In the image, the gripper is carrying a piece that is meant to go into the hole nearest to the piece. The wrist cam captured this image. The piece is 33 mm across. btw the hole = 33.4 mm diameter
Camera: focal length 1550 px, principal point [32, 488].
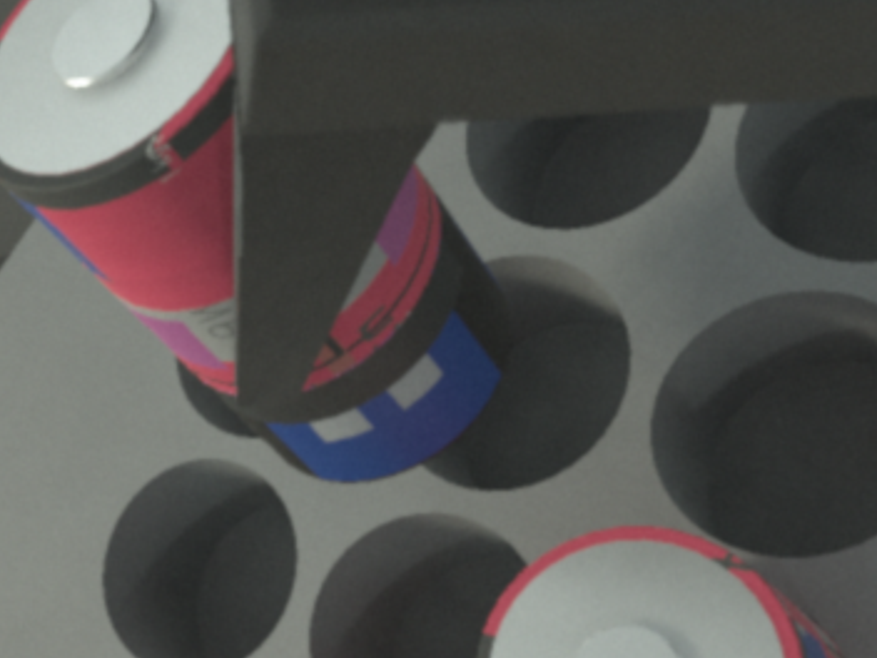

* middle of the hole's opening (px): [503, 371]
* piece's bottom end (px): [379, 362]
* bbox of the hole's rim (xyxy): [388, 255, 630, 491]
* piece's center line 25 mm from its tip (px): [284, 250]
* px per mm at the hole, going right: 7.4
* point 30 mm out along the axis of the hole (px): [417, 298]
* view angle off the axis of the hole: 26.6°
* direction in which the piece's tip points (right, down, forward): [0.57, 0.44, 0.69]
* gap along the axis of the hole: 29.7 mm
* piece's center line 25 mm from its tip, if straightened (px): [285, 294]
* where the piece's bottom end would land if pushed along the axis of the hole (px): [469, 428]

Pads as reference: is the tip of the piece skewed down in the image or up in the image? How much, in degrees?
12.8° down

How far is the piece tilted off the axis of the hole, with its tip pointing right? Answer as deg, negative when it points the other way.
0.3

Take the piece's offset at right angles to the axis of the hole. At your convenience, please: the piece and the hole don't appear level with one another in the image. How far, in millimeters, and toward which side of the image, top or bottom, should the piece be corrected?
Toward the top, 7.0 mm

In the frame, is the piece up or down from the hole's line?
It's down from the line in the frame.

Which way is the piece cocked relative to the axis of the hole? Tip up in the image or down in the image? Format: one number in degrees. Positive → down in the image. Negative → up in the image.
12.8

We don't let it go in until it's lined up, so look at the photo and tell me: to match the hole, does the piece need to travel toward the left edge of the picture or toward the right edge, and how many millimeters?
Toward the right edge, 5.4 mm

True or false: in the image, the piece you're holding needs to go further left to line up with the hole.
False
